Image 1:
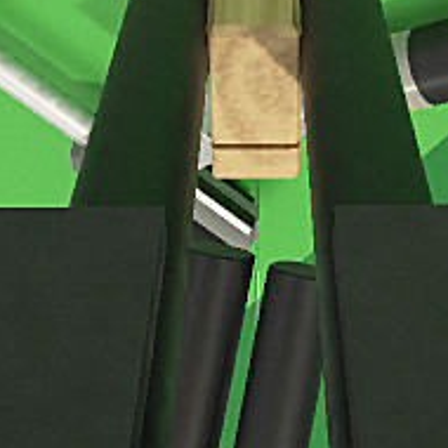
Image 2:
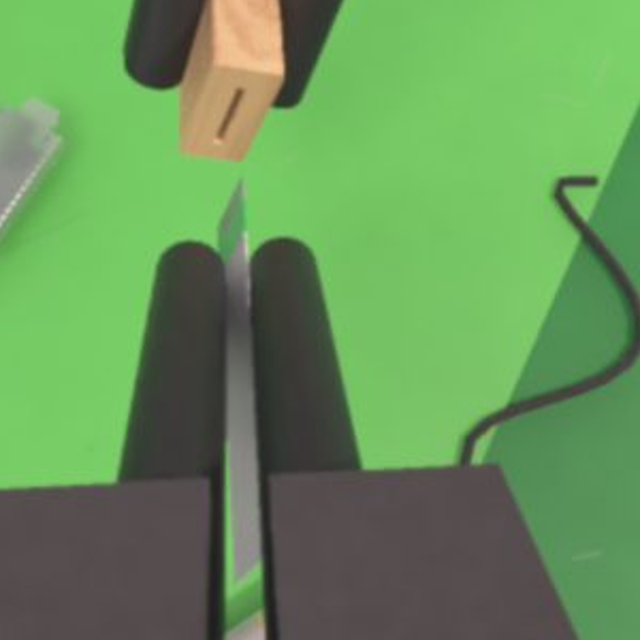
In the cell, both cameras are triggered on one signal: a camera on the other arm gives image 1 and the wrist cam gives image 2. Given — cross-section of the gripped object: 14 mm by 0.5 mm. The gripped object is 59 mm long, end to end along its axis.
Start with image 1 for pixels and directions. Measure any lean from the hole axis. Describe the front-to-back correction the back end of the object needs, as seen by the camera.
Leaning away from the camera

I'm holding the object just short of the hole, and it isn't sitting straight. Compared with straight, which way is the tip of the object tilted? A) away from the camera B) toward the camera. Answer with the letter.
A

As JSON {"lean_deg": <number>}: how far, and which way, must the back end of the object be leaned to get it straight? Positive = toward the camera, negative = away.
{"lean_deg": -4}

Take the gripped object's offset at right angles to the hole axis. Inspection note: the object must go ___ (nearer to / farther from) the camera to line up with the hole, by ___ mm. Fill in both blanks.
Nearer to, 1.8 mm
